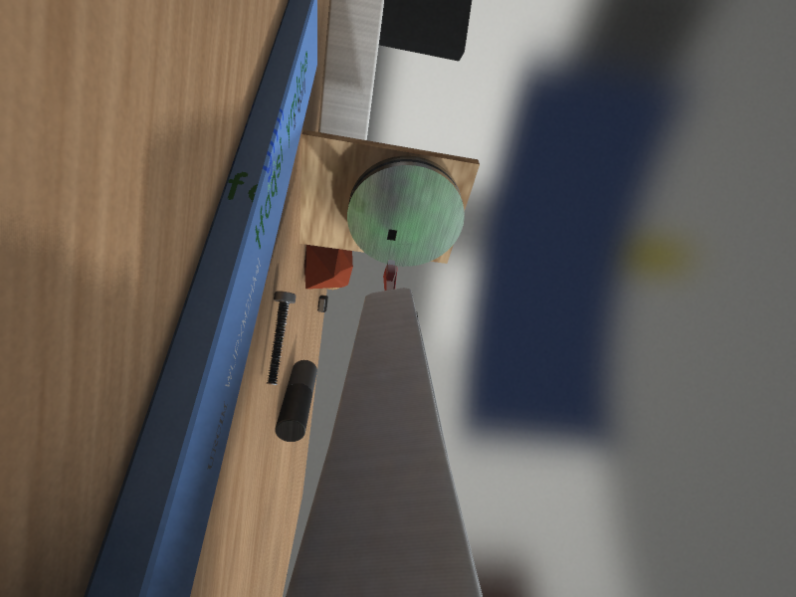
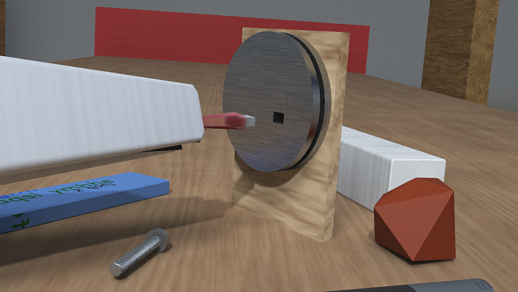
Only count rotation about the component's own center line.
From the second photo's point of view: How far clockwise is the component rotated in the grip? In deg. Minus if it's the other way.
25
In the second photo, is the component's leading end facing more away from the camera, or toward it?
away
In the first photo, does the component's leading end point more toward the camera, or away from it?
away
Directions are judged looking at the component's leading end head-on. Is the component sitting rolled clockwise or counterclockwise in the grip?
counterclockwise
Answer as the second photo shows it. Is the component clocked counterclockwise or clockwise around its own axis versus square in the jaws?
clockwise
